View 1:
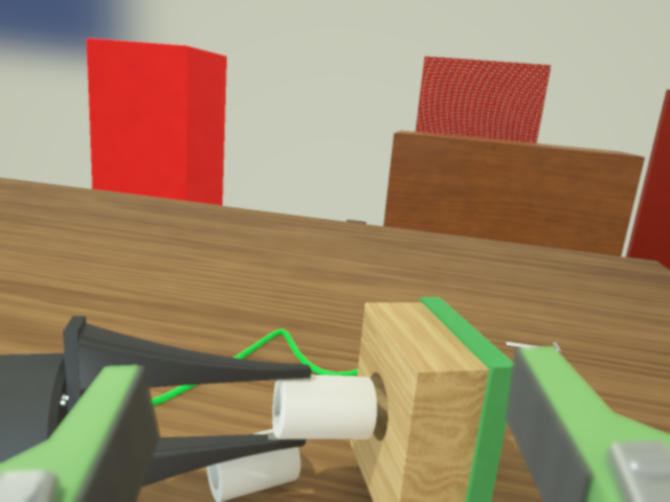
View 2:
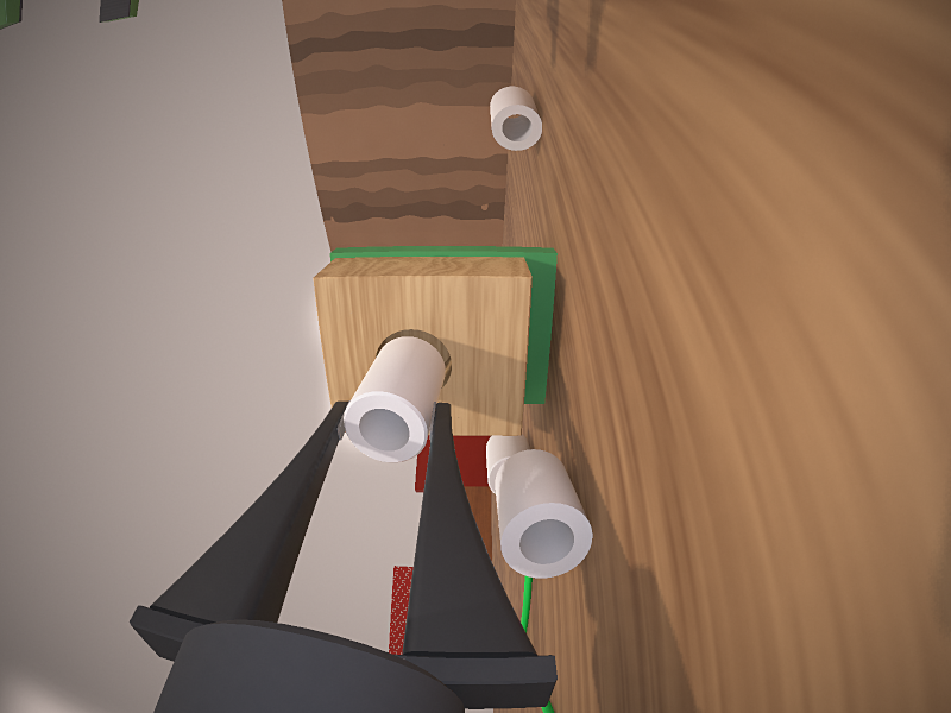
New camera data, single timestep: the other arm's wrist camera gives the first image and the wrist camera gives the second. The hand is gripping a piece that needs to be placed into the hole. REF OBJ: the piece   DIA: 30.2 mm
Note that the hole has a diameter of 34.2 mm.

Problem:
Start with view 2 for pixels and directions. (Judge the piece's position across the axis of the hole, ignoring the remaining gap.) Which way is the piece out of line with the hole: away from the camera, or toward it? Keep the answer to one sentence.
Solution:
It is out of line toward the camera.

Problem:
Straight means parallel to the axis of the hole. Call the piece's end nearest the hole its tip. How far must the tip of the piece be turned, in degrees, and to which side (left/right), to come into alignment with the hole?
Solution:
4 degrees, left

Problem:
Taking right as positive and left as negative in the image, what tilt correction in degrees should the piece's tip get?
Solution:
-4°

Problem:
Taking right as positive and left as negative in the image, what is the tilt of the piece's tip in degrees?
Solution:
4°
